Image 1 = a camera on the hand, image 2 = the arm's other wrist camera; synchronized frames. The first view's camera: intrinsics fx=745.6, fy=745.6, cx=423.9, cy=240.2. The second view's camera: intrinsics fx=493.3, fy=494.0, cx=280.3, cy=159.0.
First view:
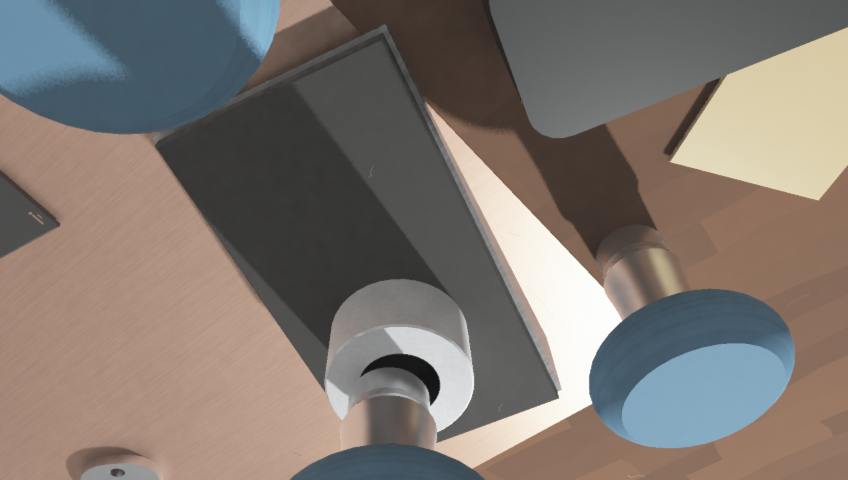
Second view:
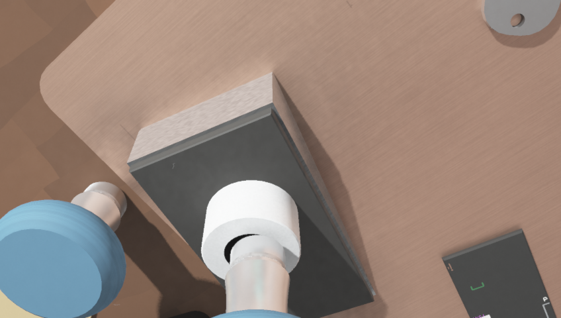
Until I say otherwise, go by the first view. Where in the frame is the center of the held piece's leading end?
[389, 398]
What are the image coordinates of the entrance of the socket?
[399, 386]
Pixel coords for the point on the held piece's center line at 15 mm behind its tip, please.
[388, 452]
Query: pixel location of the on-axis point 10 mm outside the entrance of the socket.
[399, 421]
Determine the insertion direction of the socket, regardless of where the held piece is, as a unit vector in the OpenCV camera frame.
[-0.03, -0.49, 0.87]
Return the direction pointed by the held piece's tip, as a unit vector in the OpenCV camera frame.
[-0.03, -0.46, 0.89]
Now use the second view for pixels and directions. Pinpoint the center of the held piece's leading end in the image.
[258, 253]
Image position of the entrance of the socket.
[251, 253]
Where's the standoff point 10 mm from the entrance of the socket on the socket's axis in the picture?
[250, 279]
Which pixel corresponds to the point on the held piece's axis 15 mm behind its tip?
[257, 295]
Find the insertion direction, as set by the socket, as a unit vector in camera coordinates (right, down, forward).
[-0.03, -0.59, 0.81]
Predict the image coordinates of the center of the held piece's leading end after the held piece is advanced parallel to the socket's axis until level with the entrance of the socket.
[258, 249]
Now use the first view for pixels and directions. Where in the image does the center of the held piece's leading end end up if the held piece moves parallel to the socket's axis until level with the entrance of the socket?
[389, 393]
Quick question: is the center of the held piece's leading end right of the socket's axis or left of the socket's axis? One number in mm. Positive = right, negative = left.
-2.0
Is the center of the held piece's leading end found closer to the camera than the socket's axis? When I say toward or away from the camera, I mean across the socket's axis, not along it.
no
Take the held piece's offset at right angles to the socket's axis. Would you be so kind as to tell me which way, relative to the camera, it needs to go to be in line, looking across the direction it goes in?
Toward the camera
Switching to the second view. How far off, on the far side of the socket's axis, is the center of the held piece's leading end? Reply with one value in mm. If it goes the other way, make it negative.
-1.8
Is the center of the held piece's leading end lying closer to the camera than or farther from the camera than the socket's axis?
closer
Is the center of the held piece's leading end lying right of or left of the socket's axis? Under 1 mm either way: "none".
right
